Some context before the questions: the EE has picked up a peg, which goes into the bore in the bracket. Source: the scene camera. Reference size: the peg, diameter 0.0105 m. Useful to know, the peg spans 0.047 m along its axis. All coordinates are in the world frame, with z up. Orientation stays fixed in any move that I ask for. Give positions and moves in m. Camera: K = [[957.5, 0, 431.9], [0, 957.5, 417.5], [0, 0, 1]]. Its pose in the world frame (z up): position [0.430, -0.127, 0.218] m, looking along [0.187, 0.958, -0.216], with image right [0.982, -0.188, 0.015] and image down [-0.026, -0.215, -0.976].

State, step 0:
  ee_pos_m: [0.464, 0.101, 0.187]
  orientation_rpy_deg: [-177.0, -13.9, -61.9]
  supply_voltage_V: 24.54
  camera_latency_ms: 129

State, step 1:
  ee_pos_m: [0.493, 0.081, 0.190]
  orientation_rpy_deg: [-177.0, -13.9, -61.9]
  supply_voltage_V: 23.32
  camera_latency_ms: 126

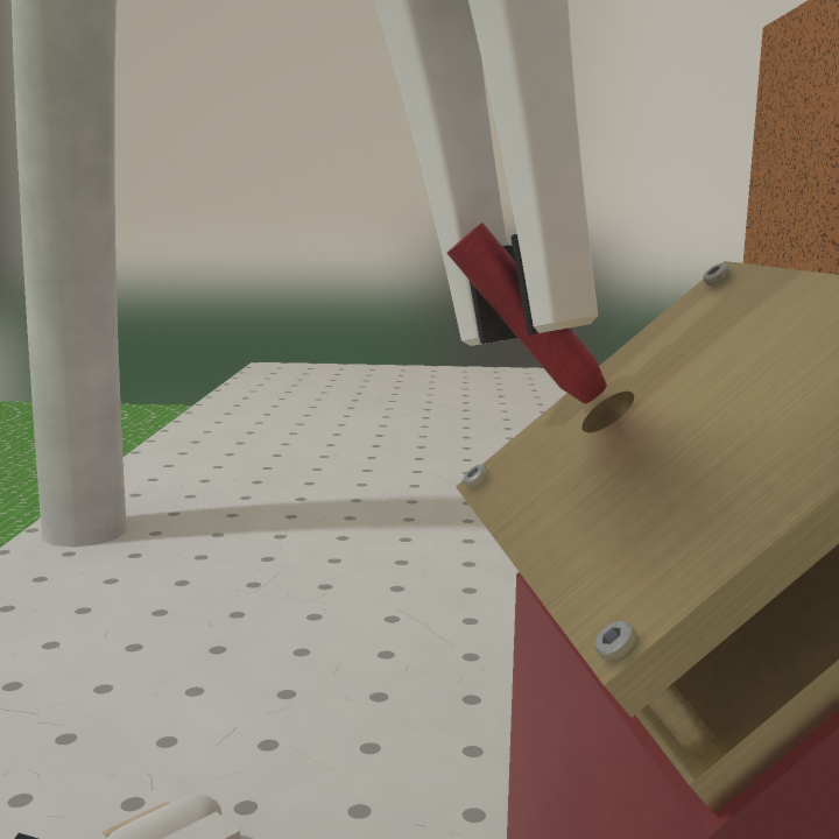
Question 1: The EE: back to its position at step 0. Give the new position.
[0.464, 0.101, 0.187]
